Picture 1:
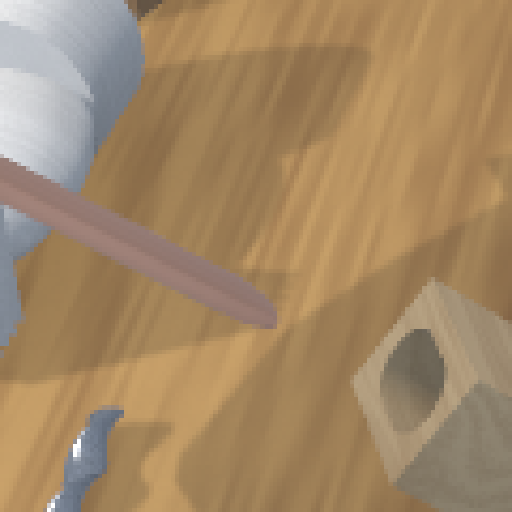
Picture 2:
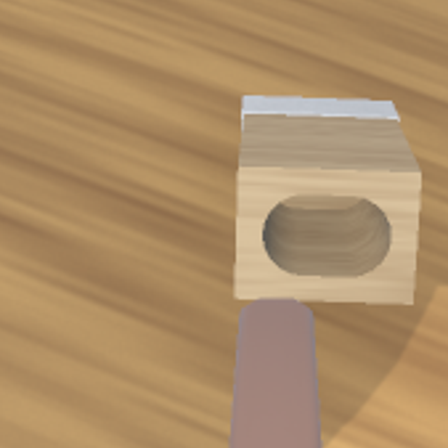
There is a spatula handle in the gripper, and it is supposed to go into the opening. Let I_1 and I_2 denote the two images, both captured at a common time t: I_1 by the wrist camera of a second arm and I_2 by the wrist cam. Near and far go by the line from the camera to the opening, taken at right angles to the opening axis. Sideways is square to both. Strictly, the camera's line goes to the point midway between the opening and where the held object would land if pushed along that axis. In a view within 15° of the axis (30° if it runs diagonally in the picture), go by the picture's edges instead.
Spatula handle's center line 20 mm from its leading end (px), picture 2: (275, 370)
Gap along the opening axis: 16.9 mm
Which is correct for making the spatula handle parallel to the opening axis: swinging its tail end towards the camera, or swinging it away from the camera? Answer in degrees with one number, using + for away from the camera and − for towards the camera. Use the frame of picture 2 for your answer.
-1
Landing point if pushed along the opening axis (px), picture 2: (276, 263)
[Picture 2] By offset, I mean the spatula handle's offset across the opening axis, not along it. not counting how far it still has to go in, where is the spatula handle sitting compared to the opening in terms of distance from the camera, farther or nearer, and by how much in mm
farther, 3.0 mm
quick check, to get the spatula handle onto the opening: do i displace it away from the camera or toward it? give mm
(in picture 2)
toward the camera, 3.0 mm
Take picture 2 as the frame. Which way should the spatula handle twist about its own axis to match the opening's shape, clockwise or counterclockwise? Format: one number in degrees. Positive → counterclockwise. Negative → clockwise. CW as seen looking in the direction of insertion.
-2
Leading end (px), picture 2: (276, 304)
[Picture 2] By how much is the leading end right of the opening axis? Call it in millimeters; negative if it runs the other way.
-6.5
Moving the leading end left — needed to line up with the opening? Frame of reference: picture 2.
No
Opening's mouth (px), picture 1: (412, 380)
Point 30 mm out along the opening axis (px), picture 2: (337, 310)
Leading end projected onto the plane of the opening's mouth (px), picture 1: (382, 374)
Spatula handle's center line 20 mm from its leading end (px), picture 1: (128, 243)
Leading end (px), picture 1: (272, 315)
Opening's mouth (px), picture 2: (327, 236)
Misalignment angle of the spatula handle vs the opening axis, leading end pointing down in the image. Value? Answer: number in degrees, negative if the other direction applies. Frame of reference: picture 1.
-1
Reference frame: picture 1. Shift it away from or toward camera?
Toward
